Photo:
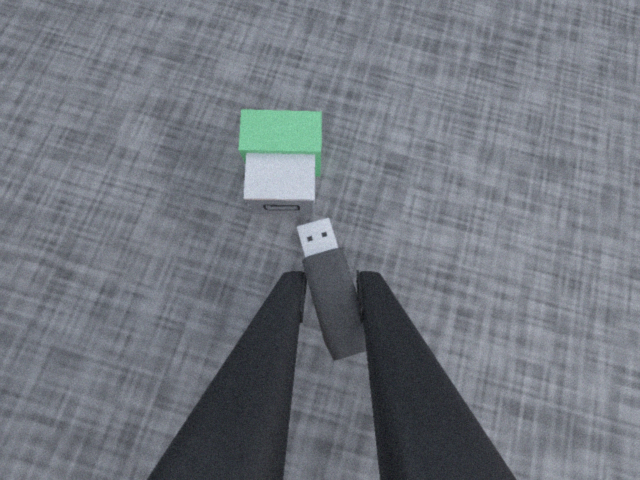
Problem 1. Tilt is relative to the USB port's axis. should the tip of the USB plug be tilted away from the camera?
no
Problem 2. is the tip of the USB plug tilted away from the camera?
yes
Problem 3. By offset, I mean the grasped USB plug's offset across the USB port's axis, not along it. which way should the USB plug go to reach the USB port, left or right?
left
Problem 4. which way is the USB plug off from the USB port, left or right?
right
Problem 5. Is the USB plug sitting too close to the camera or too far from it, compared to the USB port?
Too close
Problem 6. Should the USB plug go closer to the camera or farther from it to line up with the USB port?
Farther
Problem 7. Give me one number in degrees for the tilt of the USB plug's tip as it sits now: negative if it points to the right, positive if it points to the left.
+16.2°
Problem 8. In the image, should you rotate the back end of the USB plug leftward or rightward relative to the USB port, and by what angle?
Leftward, 16.2°
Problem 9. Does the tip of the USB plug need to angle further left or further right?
Further right
